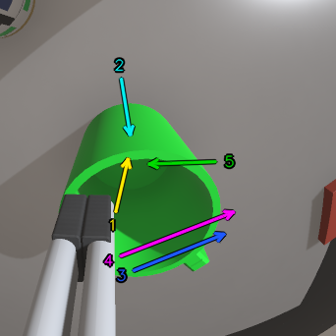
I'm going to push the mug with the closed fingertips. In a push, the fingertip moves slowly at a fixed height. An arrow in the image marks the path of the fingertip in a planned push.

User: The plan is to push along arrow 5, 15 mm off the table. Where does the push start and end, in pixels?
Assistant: From (215, 161) to (149, 164)

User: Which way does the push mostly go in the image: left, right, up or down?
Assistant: left

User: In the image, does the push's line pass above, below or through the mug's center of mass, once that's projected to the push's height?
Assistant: Through it

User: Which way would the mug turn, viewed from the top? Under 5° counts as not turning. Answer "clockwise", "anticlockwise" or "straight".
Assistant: straight
